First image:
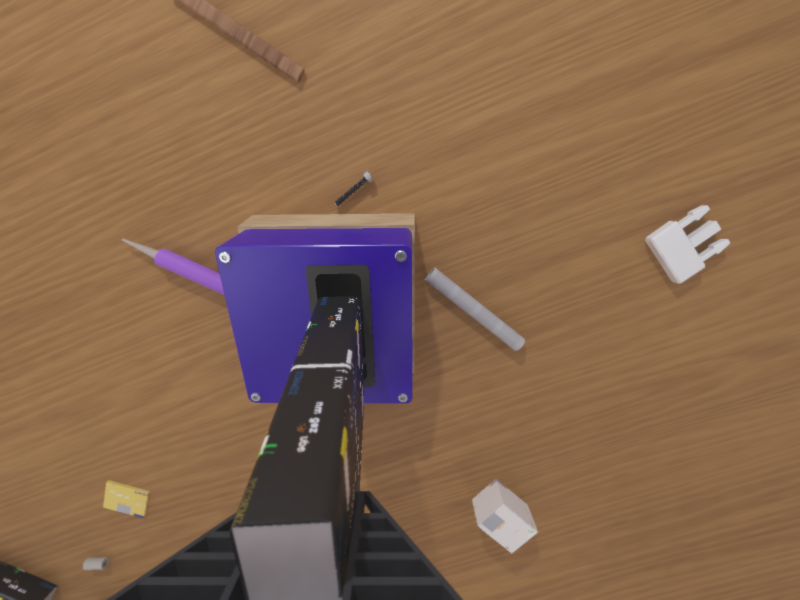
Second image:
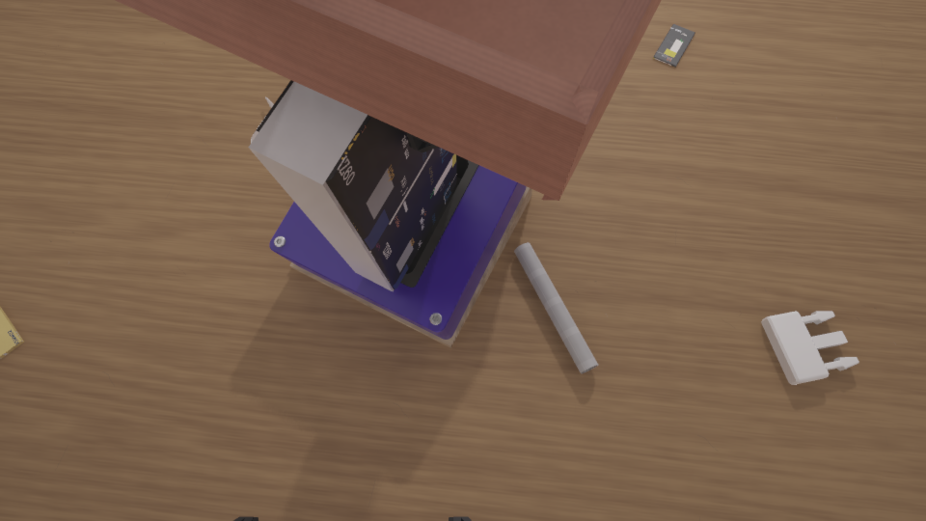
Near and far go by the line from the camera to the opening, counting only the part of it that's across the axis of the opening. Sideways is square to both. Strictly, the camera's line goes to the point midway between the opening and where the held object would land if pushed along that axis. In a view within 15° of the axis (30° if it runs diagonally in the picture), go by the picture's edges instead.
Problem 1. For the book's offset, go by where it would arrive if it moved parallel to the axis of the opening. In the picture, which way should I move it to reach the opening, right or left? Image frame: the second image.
right
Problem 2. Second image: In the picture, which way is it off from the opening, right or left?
left
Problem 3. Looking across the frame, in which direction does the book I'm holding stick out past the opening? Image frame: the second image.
To the left.
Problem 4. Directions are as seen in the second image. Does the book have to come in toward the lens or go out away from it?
out
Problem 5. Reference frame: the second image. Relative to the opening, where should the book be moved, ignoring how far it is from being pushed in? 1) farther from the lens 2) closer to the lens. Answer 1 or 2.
1
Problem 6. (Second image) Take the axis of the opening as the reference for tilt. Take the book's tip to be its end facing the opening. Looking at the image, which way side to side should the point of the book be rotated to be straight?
Right
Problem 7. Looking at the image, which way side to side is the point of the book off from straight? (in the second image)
Left
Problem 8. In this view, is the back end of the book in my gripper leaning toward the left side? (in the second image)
No
